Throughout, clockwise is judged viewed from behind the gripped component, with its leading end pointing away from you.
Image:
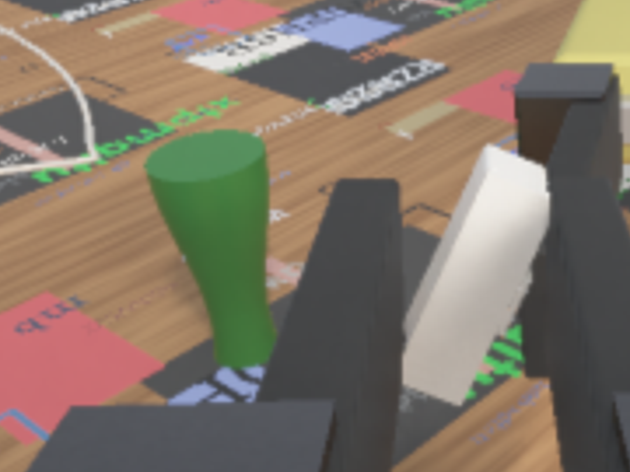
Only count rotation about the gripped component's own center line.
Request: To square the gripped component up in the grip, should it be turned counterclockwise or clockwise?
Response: Counterclockwise
